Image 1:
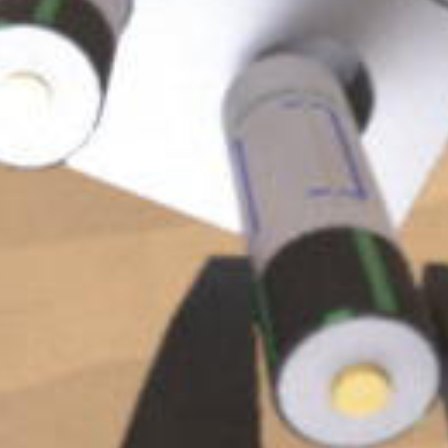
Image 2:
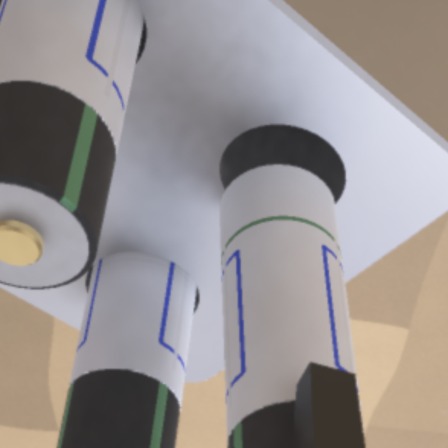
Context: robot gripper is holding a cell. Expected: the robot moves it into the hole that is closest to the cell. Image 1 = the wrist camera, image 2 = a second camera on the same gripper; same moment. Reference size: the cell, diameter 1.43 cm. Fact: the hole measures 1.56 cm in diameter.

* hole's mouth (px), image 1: (307, 100)
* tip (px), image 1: (281, 112)
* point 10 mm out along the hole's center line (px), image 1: (313, 132)
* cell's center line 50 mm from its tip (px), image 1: (359, 385)
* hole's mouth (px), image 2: (283, 175)
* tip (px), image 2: (277, 209)
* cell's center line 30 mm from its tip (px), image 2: (292, 393)
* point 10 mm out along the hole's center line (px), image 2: (278, 233)
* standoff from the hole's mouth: 2.8 mm
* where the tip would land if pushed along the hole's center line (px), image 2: (278, 194)
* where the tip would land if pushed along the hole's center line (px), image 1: (280, 103)

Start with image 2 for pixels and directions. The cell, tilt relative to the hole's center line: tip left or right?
left

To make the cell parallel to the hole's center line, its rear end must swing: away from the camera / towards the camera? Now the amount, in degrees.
away, 4°

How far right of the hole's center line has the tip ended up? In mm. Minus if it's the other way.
-0.3

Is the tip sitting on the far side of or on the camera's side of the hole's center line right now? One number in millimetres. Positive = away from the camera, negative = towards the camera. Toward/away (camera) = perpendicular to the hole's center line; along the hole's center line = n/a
3.0

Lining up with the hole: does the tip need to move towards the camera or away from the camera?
towards

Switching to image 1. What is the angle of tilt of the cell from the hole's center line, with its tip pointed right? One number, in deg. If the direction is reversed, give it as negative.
-4

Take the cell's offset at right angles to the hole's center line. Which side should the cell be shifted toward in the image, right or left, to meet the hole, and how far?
Right, 3.0 mm

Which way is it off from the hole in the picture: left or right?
Left
